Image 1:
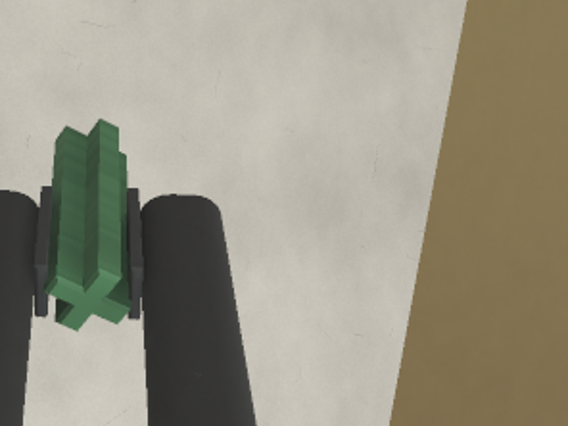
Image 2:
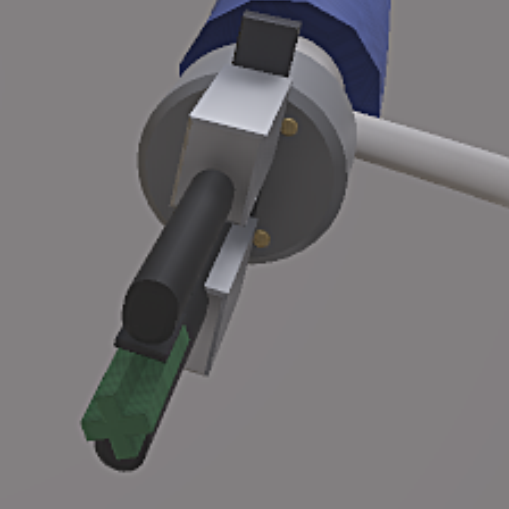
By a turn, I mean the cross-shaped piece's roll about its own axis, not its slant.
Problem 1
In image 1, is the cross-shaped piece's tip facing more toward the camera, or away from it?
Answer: away

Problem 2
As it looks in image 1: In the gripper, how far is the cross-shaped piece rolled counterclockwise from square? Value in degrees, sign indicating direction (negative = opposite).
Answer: -30

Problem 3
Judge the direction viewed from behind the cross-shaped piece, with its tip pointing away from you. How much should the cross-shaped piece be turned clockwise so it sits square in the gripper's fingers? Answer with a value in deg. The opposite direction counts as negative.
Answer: -30
